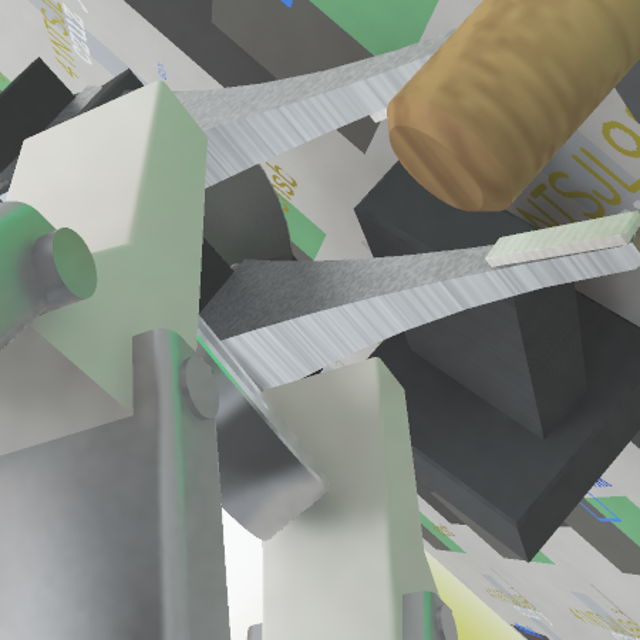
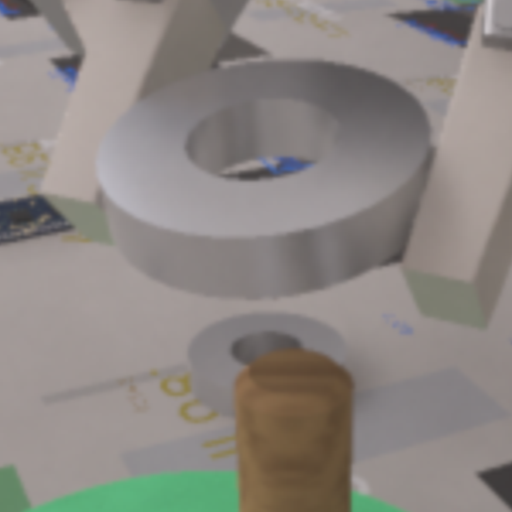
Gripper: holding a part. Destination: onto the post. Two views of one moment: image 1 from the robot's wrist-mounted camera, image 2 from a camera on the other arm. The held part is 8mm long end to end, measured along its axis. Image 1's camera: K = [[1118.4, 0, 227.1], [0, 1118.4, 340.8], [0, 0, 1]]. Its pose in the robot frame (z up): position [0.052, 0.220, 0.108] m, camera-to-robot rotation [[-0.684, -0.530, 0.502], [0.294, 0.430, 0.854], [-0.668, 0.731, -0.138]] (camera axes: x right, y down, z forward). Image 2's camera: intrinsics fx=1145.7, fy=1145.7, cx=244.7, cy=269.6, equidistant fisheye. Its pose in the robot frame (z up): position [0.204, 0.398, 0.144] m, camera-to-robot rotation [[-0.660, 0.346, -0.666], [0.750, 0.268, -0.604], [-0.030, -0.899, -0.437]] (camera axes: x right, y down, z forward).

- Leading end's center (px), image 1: (214, 342)
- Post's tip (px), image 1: (435, 169)
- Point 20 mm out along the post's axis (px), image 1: (304, 313)
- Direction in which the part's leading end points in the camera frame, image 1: [0.78, -0.63, -0.03]
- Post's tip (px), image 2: (293, 370)
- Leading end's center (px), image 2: (270, 197)
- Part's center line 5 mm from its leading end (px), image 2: (265, 161)
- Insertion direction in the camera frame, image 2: [0.03, 0.90, 0.44]
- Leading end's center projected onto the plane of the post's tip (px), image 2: (274, 398)
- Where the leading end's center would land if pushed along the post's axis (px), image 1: (388, 152)

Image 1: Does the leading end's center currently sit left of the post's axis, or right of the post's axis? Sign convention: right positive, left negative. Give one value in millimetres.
-4.7

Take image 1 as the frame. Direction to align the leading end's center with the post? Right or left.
Right

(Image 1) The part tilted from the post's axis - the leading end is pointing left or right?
Right

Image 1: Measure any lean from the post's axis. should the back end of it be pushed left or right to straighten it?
right

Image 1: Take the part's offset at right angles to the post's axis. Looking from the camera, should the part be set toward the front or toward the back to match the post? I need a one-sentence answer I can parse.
It should be set toward the front.

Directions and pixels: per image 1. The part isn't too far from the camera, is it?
Yes, it is.

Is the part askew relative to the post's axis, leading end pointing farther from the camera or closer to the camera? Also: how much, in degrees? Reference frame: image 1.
Closer, 9 degrees
